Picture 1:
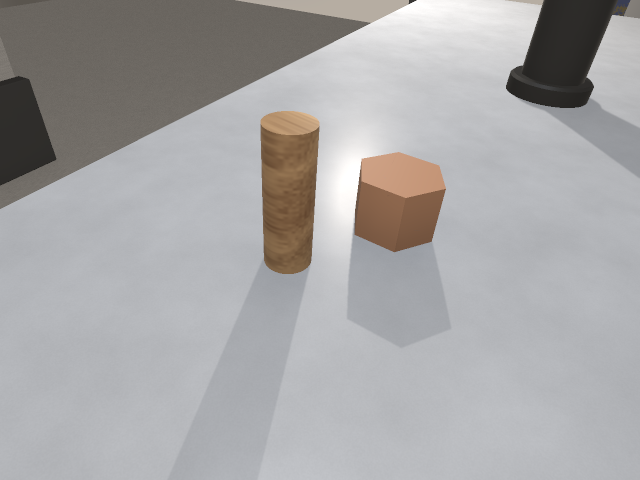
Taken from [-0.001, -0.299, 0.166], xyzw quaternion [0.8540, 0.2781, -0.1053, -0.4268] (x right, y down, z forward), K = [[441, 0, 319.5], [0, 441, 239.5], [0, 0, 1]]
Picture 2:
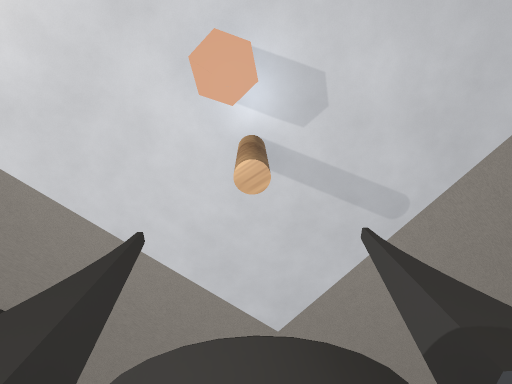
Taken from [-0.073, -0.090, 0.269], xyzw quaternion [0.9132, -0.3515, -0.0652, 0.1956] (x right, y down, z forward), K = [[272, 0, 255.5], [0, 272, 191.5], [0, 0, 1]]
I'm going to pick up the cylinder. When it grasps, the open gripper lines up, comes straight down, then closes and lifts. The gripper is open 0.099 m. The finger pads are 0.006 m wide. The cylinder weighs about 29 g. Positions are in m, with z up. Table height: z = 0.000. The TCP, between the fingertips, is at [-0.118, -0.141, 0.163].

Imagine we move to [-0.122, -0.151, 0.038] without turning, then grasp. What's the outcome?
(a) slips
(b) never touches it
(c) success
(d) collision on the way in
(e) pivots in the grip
c

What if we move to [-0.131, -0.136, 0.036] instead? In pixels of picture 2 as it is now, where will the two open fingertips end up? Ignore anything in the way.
[181, 162] and [292, 160]

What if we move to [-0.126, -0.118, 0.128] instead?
[124, 183] and [302, 181]

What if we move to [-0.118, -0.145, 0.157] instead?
[155, 233] and [360, 229]

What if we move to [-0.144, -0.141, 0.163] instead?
[108, 268] and [315, 264]

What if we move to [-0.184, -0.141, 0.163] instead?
[61, 311] and [252, 306]

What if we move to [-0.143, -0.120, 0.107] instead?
[124, 190] and [277, 187]

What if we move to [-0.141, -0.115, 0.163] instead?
[65, 230] and [287, 226]

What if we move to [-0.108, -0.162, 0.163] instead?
[192, 252] and [402, 248]
